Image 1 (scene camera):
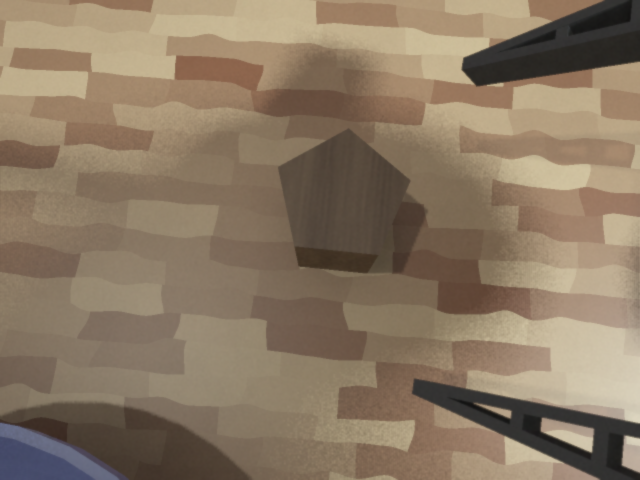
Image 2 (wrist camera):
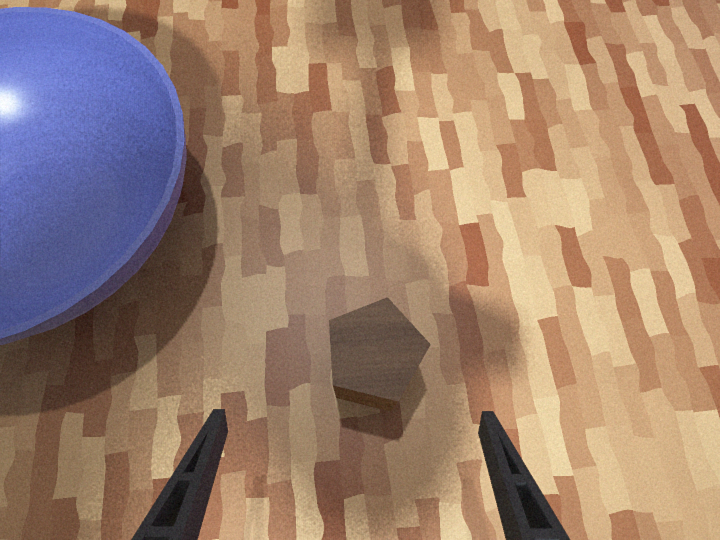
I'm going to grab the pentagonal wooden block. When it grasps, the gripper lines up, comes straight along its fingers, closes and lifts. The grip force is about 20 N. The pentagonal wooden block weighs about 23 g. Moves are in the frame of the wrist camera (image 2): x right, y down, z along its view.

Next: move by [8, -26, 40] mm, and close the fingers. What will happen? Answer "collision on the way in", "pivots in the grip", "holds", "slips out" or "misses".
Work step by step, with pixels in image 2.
Open fingertips: [274, 321] and [474, 322]
Their height above the table: 31 mm
Way in: clear.
The fingers overlap it by 17 mm from their tips.
Width at the pads: 37 mm
Once gripped, the pads press on it head-on.
Weight: about 23 g
Center of mass: [373, 358]
The pads can hold that.
Answer: holds

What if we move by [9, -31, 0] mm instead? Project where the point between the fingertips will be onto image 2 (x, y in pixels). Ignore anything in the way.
[384, 319]

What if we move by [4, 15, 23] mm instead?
[366, 444]

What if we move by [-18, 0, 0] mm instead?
[296, 421]

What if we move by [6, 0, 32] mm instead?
[370, 395]

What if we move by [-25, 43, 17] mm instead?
[281, 530]

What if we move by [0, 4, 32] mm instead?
[354, 405]
